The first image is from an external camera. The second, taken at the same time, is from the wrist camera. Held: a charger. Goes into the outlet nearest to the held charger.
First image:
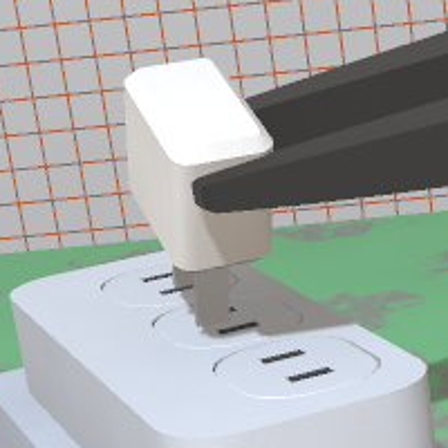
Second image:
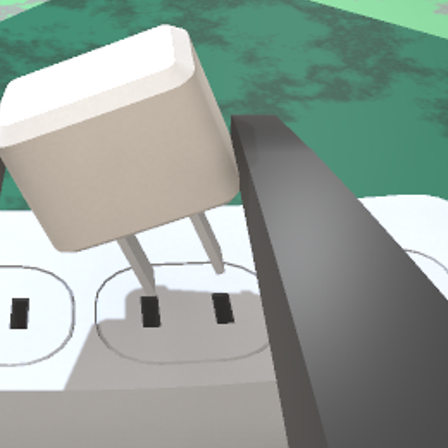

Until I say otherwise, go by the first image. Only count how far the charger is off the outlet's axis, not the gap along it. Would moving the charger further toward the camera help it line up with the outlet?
No

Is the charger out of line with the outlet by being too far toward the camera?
Yes

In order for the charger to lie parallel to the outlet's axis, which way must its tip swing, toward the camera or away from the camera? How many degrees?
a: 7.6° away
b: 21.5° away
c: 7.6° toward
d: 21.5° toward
d

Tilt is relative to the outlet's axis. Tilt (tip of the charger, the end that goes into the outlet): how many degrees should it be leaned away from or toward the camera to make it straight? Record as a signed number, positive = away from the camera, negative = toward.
-21.5°

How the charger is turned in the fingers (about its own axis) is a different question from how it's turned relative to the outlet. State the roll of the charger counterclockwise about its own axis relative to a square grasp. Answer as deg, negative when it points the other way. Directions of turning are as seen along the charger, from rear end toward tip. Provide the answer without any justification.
0.6

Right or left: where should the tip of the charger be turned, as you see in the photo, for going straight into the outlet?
right
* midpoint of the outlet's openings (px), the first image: (226, 320)
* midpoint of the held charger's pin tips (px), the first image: (200, 303)
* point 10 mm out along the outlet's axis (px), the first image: (219, 270)
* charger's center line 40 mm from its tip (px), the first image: (197, 119)
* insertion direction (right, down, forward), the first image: [0.11, 0.94, 0.33]
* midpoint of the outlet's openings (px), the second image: (186, 309)
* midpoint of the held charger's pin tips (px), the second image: (185, 274)
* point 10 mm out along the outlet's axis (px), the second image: (189, 267)
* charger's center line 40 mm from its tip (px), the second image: (95, 94)
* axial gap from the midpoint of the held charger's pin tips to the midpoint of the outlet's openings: 4.5 mm
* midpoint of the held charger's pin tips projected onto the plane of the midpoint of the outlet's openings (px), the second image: (184, 292)
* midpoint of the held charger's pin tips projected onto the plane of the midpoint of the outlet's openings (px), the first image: (204, 325)
